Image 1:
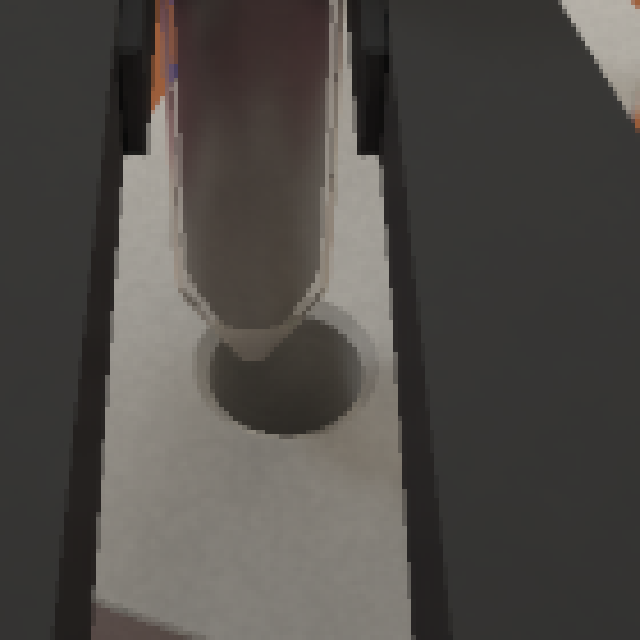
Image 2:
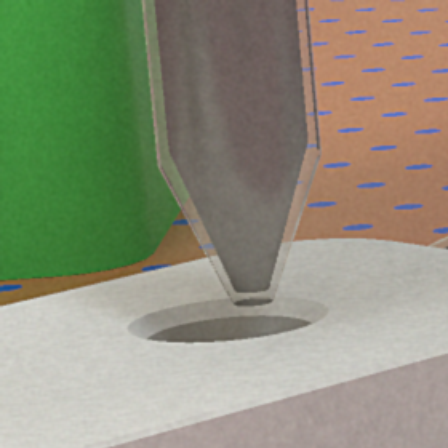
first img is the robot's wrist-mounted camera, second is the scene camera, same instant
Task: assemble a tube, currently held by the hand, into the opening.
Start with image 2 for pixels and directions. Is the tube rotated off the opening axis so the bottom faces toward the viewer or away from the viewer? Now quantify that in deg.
1° toward
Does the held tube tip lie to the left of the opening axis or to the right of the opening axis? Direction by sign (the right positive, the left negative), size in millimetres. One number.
2
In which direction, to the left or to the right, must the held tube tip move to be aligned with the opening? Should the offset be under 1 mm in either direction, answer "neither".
left
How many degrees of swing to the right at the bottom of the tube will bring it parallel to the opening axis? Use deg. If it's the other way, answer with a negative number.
1
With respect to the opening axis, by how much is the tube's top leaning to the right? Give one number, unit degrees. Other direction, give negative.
1
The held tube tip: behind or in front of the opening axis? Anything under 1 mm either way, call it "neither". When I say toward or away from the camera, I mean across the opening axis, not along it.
in front
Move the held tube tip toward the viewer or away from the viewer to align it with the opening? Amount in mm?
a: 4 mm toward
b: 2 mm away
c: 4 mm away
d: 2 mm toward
b
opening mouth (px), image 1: x=286, y=365
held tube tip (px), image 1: x=252, y=347
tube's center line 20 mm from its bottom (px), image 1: x=252, y=153
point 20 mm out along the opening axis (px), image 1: x=290, y=171
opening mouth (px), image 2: x=228, y=319
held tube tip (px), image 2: x=253, y=302
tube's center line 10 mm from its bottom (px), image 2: x=238, y=141
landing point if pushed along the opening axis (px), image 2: x=255, y=322
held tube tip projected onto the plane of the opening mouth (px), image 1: x=252, y=358
